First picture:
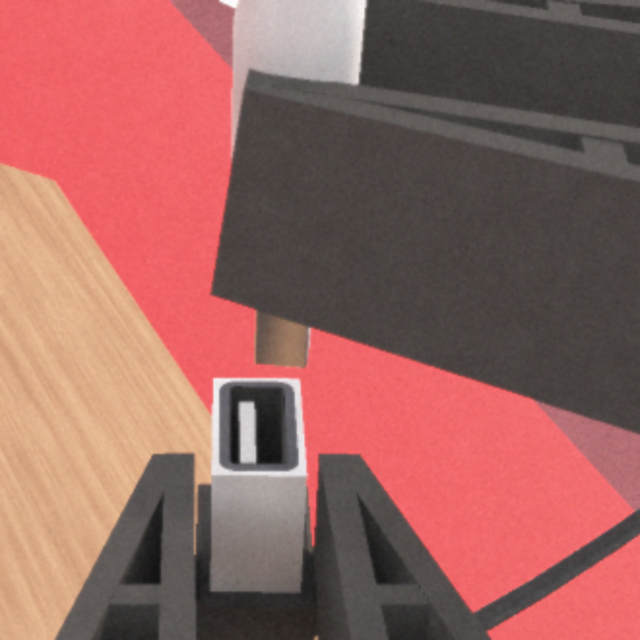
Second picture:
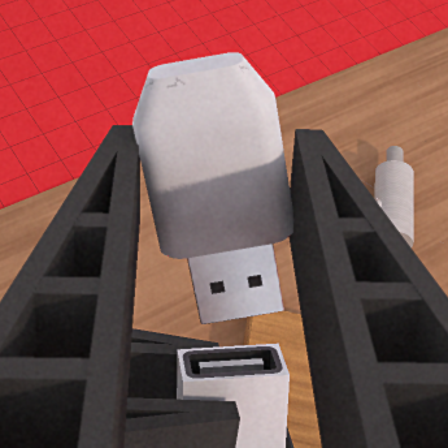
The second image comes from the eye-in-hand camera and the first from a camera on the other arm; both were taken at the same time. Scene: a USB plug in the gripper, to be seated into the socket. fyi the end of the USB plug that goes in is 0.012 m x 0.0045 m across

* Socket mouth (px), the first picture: (257, 424)
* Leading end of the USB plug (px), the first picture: (286, 321)
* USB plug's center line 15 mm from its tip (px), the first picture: (294, 174)
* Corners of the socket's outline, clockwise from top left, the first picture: (229, 386), (284, 387), (288, 465), (229, 464)
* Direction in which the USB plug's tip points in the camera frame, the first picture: [0.01, 0.68, 0.74]
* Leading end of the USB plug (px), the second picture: (241, 310)
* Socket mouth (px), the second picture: (232, 362)
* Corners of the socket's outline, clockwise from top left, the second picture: (188, 354), (270, 349), (277, 369), (192, 374)
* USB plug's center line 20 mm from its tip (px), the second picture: (218, 185)
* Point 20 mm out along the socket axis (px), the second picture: (236, 241)
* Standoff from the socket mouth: 0.0102 m
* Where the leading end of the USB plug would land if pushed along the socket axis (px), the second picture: (239, 370)
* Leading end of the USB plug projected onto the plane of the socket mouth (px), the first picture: (281, 420)
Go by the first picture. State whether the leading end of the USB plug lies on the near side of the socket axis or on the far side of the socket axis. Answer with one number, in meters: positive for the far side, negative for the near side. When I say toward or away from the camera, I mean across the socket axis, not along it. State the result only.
0.0008
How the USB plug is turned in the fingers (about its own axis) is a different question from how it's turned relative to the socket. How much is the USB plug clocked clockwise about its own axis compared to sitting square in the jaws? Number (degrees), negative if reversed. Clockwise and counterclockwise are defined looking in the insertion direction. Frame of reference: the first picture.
-0.1
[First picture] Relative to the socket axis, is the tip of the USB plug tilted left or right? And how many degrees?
0.4 deg left
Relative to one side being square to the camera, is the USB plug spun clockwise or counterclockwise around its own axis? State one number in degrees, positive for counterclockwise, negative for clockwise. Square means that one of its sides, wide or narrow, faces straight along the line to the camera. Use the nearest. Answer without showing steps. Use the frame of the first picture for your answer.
-2.7
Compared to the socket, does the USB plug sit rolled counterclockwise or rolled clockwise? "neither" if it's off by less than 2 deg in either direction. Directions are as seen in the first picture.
Clockwise
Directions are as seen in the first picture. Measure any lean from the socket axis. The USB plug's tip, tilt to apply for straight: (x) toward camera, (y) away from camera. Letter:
x
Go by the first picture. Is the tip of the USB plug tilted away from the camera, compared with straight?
Yes
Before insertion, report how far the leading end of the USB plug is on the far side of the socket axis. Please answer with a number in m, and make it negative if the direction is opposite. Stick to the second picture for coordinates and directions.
-0.0020
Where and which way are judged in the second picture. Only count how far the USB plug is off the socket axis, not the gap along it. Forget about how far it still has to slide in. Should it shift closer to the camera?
No
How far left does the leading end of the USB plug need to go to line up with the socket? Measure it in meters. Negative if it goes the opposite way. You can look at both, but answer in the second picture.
0.0011
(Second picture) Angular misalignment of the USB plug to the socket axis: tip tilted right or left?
Right
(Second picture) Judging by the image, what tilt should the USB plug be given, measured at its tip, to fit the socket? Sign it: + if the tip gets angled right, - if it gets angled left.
-11.0°
